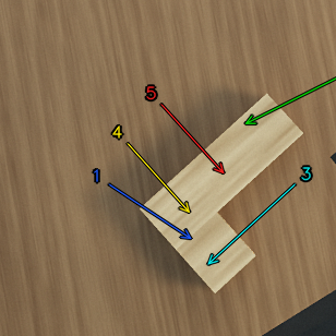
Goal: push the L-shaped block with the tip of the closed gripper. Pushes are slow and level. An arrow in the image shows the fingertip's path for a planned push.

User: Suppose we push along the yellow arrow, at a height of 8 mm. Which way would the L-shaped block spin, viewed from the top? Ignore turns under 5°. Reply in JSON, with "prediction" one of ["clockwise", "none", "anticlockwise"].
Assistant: {"prediction": "anticlockwise"}
